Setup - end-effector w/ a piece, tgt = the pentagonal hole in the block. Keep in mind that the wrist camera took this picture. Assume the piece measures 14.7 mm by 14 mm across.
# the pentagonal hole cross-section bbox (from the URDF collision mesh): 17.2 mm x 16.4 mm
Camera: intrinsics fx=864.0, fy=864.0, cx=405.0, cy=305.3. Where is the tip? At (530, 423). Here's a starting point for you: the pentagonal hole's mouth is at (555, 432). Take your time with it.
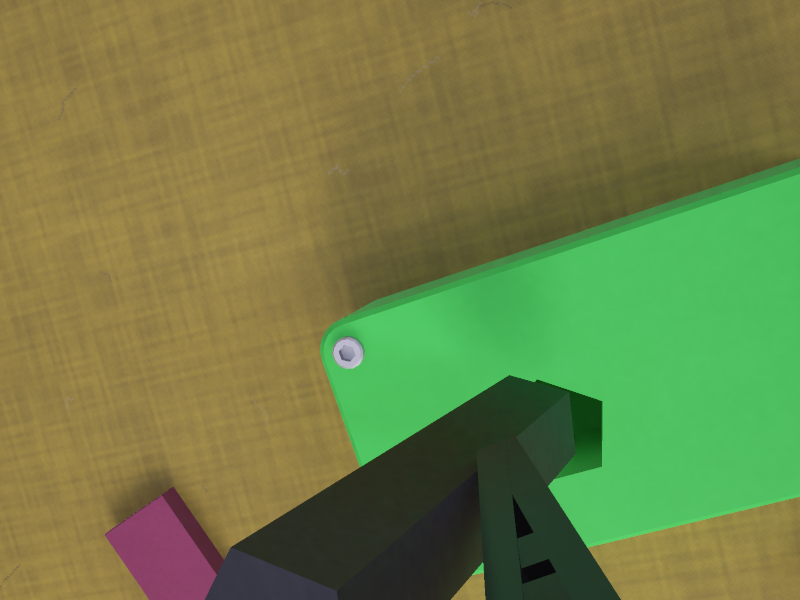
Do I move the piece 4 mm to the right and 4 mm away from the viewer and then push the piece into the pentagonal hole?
Not yet. Swing the piece's back end 11.7 degrees to the right, pivoting on its tip. Twist it 6.1 degrees clockwise, as seen from its back end. Then make that move, and guide it straight in.
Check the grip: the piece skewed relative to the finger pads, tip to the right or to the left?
right
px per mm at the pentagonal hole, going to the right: 6.4
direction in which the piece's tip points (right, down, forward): [0.41, -0.11, 0.91]
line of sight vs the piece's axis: 21.3 degrees
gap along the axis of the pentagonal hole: 11 mm
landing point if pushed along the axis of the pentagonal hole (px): (535, 404)
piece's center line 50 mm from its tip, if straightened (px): (488, 575)
